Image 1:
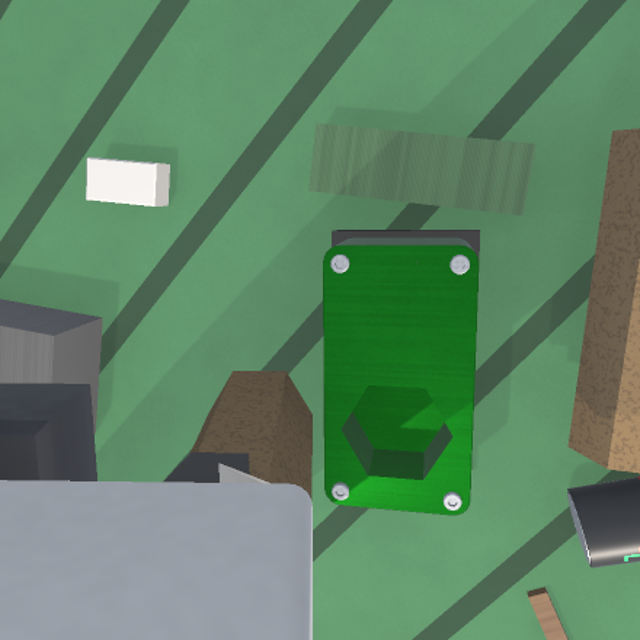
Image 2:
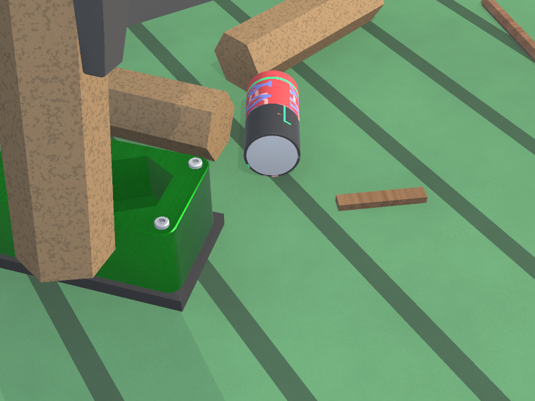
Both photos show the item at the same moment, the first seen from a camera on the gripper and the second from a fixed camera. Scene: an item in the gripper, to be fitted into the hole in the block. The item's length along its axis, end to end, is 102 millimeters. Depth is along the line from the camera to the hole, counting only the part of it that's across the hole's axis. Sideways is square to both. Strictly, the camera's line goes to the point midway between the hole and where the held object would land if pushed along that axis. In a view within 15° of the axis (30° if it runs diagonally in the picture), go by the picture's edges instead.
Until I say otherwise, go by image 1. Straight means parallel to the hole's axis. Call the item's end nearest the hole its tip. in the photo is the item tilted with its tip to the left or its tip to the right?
left

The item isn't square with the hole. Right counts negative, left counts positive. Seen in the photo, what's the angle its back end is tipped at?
-10°

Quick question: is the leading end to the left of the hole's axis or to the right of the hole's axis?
Left

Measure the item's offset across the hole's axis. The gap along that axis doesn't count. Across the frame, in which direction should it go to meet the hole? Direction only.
right
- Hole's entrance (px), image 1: (395, 433)
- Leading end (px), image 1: (260, 414)
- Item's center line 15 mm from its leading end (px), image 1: (255, 433)
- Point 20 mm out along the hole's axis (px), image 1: (392, 459)
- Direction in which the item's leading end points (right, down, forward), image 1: [0.04, -0.20, 0.98]
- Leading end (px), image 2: (66, 253)
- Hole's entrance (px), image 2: (129, 183)
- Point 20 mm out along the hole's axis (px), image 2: (122, 143)
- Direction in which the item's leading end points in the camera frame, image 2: [-0.07, 0.83, 0.56]
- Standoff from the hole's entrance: 3.2 mm
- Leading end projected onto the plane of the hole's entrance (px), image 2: (67, 259)
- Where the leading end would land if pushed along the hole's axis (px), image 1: (262, 411)

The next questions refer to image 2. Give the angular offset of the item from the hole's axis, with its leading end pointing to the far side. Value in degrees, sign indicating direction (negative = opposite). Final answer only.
-8

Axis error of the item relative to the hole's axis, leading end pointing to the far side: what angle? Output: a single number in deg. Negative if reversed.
-8
